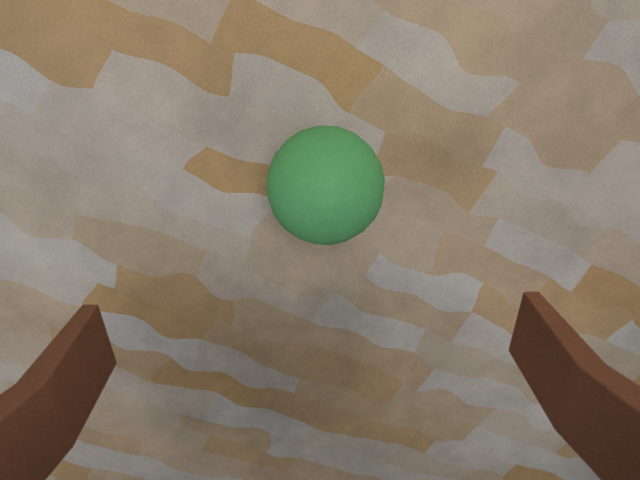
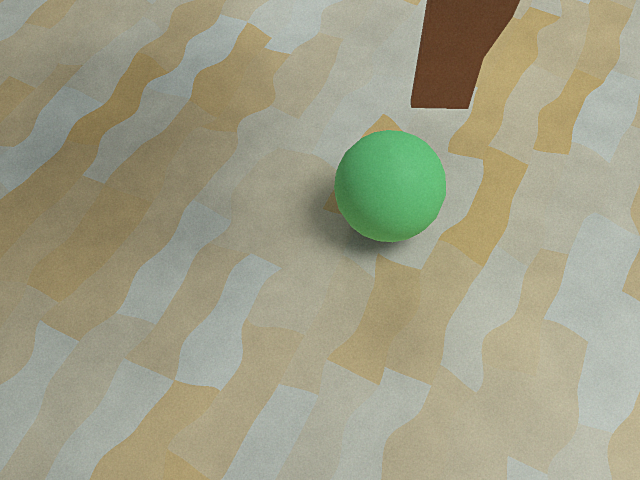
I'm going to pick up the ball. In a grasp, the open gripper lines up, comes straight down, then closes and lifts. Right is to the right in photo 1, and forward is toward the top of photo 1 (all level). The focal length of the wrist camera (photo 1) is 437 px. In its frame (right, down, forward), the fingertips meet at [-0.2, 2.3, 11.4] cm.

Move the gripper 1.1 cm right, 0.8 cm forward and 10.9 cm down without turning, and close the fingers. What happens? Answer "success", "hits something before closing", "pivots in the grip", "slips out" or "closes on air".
success

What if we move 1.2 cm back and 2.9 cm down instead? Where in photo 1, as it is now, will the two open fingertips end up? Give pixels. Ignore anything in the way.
[151, 304] and [471, 294]

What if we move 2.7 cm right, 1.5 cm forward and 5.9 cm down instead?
[239, 192] and [530, 185]
